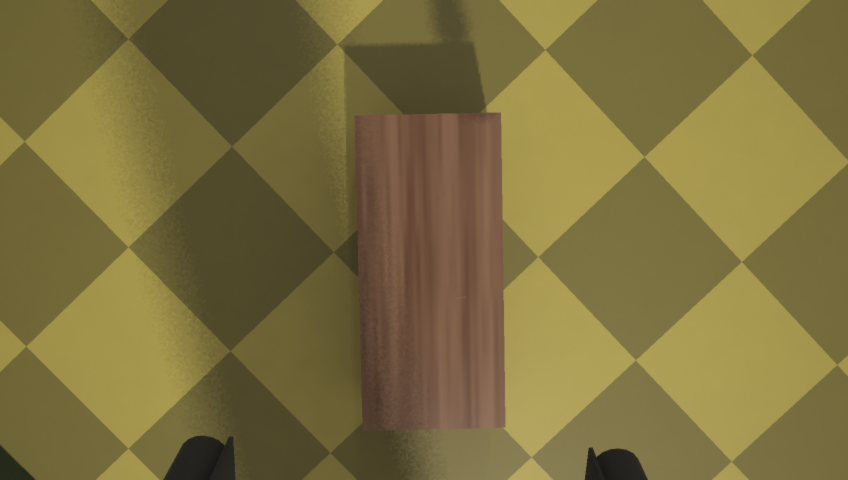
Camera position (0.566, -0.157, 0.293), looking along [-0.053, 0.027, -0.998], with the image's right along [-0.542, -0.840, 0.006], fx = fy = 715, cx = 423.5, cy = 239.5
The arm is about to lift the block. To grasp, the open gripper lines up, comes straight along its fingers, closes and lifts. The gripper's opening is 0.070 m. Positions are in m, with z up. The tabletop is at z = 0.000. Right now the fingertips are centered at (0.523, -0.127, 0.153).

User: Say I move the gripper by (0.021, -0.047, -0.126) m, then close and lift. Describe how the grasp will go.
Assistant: A finger hits the block on the way in.

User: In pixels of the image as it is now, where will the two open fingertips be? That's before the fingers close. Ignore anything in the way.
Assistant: (396, 219) and (584, 226)

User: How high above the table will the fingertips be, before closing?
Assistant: 0.027 m
